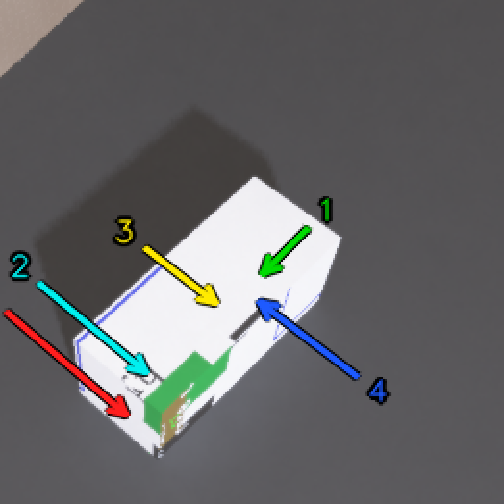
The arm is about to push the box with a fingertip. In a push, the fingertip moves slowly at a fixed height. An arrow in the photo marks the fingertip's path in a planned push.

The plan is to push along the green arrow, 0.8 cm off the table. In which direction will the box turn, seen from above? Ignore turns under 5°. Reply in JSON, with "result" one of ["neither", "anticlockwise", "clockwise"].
{"result": "neither"}
